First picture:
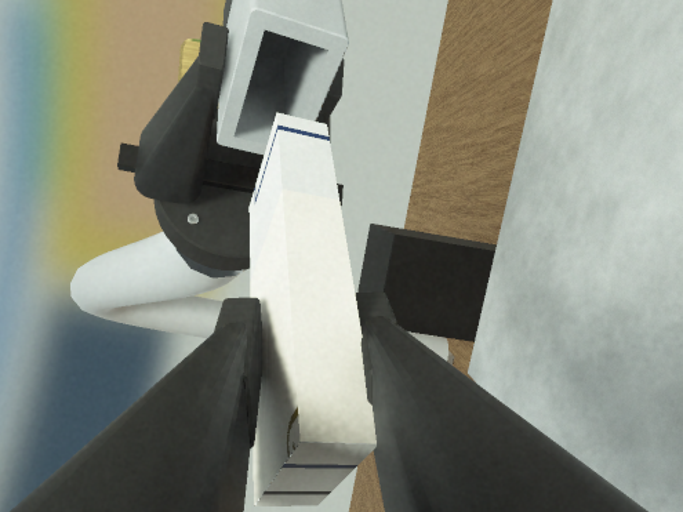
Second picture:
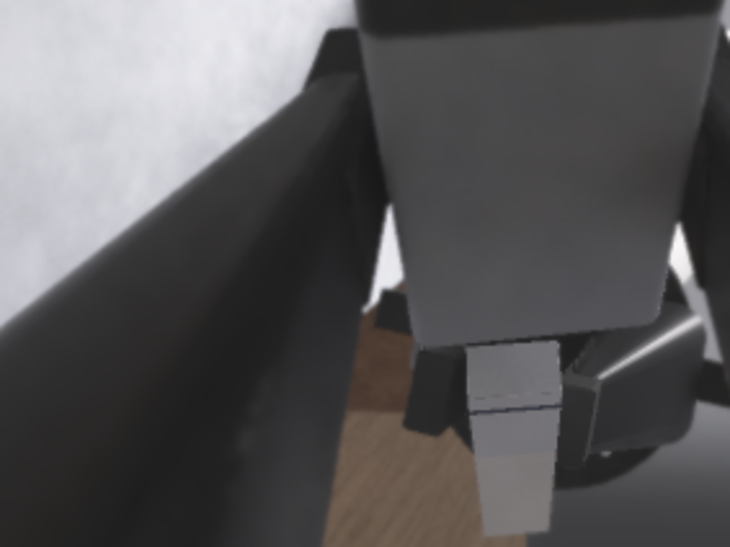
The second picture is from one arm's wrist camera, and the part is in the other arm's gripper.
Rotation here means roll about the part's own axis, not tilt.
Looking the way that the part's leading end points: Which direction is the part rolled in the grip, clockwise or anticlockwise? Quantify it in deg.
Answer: Clockwise, 18°
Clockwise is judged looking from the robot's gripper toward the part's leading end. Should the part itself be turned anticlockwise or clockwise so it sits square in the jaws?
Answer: Anticlockwise
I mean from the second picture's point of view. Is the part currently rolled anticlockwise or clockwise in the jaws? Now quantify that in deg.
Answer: Anticlockwise, 18°
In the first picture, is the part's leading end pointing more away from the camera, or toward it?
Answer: Away
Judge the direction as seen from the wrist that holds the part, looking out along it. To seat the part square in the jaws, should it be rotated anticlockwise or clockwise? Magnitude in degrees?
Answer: Anticlockwise, 18°
